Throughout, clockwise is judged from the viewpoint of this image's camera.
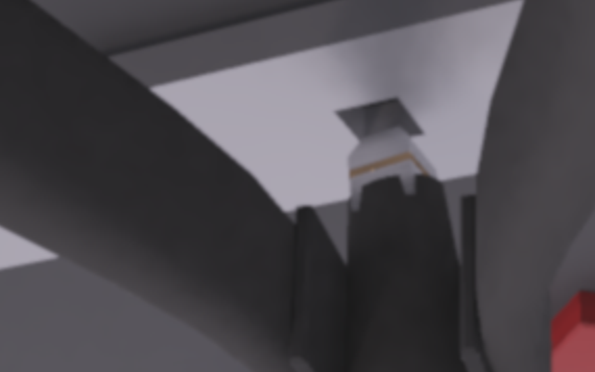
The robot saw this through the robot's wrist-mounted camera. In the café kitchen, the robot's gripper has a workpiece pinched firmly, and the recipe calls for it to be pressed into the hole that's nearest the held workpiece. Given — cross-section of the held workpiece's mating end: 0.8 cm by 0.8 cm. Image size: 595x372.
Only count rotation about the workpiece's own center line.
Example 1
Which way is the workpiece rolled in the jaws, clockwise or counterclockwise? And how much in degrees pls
counterclockwise, 14°
